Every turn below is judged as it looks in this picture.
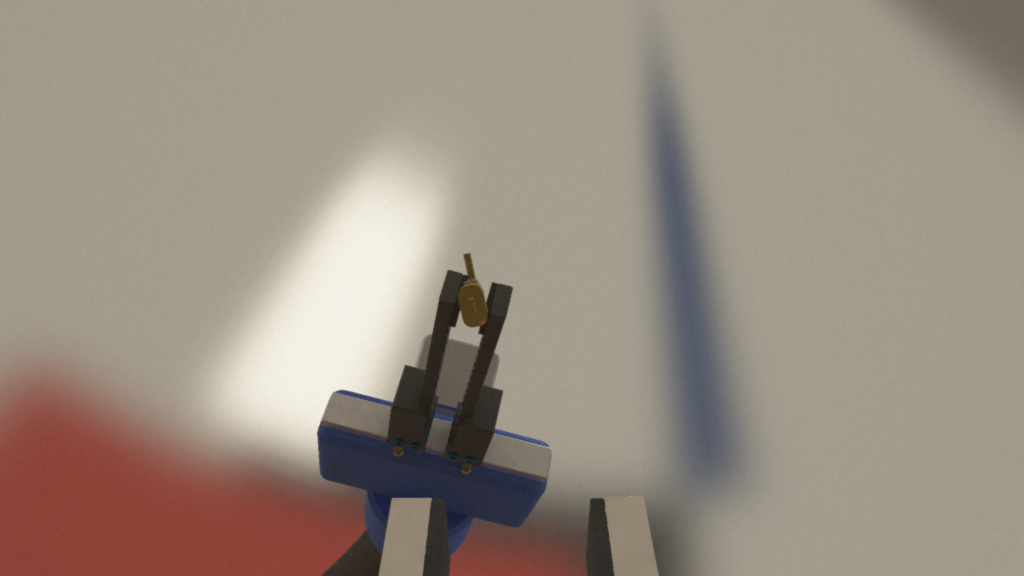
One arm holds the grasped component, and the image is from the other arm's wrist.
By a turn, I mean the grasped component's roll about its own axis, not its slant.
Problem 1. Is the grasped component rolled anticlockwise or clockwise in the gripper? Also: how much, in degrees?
anticlockwise, 27 degrees

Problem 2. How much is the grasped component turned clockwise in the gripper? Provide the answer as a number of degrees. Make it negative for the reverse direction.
-27
